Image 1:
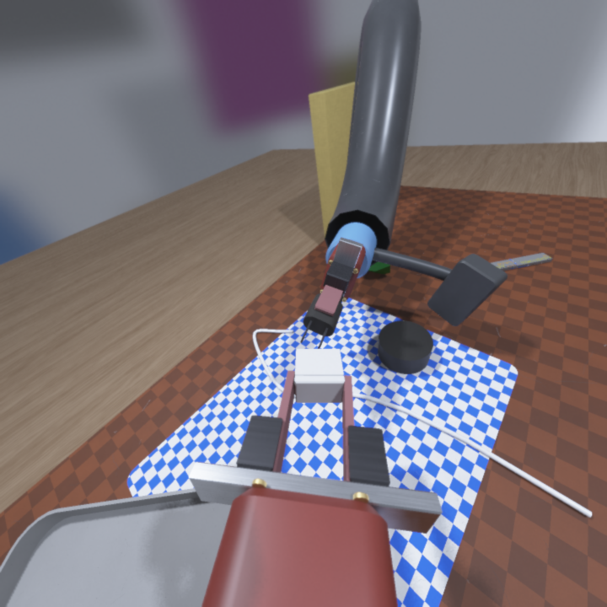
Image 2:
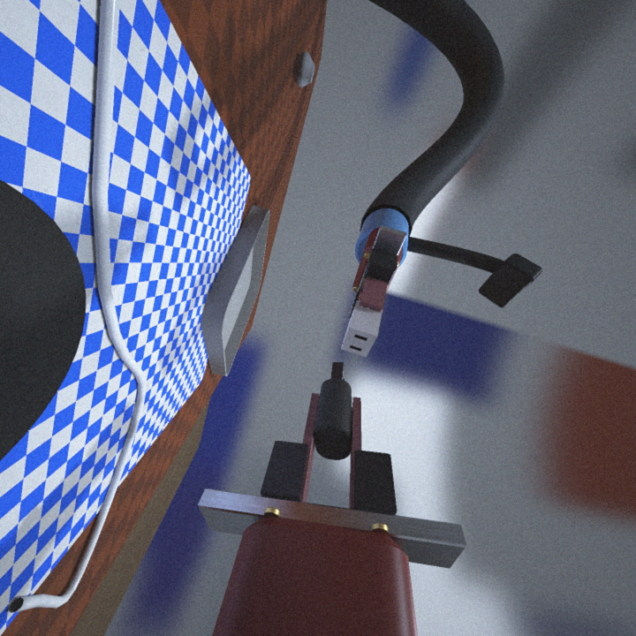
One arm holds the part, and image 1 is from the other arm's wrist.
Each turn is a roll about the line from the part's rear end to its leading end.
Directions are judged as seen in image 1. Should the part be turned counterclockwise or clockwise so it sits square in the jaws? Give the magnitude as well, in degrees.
Counterclockwise, 5.1 degrees
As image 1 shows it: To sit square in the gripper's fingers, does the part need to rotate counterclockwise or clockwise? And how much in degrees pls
Counterclockwise, 5.1 degrees
